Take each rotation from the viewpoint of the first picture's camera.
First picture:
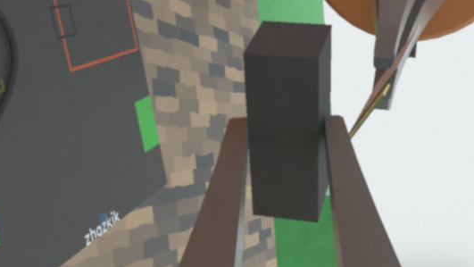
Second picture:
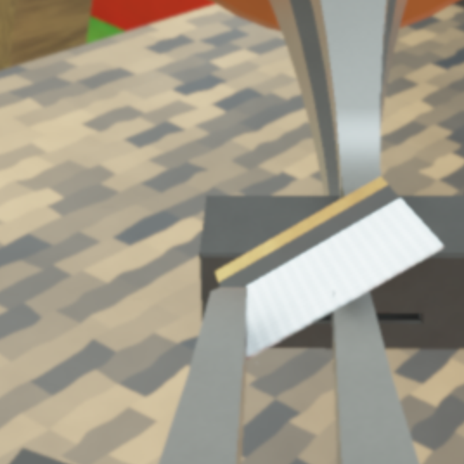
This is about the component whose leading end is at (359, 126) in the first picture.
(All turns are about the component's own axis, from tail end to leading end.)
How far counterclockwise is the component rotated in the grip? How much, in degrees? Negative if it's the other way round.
-28.7
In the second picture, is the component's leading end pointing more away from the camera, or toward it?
Away
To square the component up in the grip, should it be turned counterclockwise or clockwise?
Counterclockwise
